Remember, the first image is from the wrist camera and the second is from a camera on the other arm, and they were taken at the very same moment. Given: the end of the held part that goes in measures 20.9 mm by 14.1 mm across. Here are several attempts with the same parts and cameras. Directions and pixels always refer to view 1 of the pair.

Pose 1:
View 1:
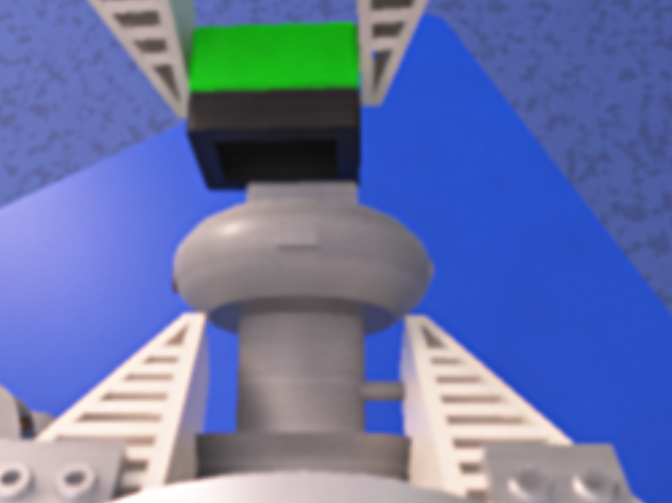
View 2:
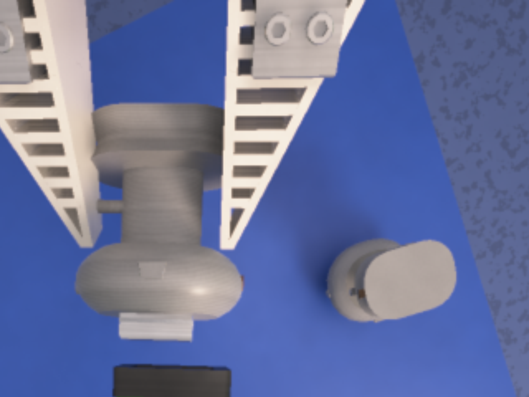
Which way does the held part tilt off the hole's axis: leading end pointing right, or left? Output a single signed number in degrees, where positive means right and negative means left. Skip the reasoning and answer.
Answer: 0
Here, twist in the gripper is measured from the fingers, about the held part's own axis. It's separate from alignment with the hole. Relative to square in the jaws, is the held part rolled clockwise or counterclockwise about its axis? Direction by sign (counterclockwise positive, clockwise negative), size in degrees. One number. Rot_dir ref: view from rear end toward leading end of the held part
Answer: 2
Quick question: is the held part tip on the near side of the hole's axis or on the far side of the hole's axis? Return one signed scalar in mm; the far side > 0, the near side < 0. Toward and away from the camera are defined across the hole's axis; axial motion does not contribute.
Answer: 0
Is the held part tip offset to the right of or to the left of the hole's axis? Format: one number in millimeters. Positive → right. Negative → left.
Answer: 5
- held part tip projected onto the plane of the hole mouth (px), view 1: (303, 162)
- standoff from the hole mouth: 8 mm

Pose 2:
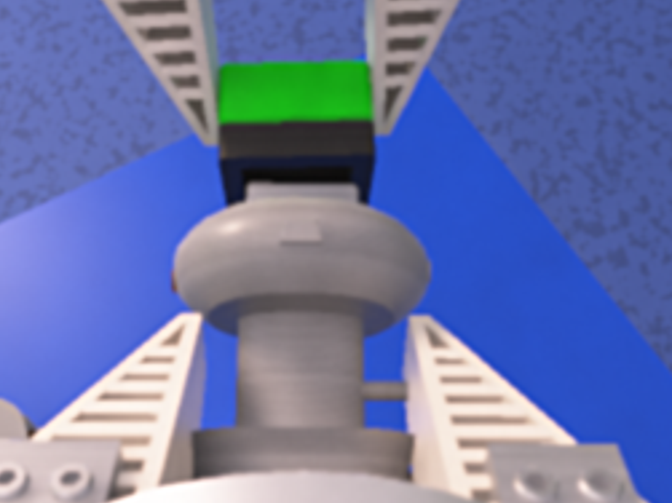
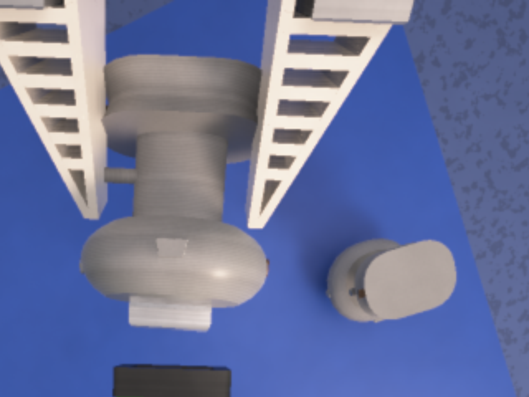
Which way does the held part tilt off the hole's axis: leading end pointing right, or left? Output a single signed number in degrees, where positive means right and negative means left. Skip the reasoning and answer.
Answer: 2
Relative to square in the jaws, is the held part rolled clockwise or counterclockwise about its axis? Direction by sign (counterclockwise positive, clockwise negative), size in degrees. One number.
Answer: 0
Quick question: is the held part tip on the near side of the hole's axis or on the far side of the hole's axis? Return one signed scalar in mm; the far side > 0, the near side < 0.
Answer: -15
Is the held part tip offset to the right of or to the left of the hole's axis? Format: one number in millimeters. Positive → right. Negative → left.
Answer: 1
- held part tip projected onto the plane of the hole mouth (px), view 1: (300, 151)
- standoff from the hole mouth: 11 mm
